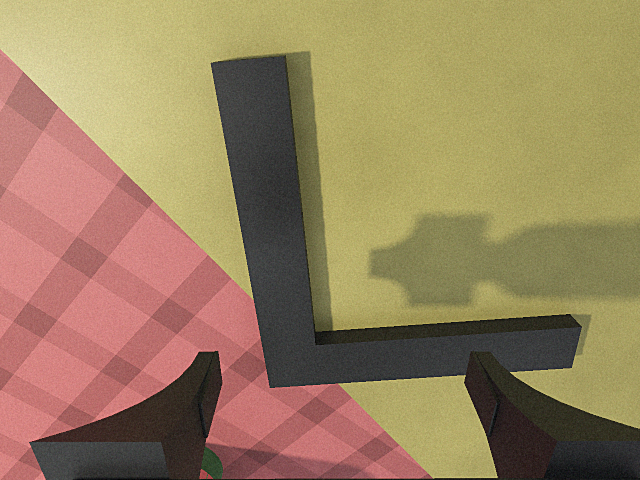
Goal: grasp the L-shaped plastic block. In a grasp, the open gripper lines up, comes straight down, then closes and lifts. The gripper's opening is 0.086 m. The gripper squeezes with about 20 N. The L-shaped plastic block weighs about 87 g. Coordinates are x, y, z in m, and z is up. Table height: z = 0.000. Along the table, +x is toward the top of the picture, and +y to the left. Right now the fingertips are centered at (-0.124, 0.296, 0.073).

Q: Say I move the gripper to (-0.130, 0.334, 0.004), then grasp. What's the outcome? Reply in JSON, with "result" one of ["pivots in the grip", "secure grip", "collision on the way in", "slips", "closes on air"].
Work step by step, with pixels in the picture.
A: Open fingertips: (172, 279) and (344, 279)
Their height above the table: 0.004 m
Way in: clear.
The fingers overlap it by 0.007 m from their tips.
Width at the pads: 0.029 m
Once gripped, the pads press on it about 5° from head-on.
Weight: about 87 g
Center of mass: (357, 297), 0.041 m horizontally from the middle of where it's gripped
The pads can hold that.
Answer: {"result": "secure grip"}
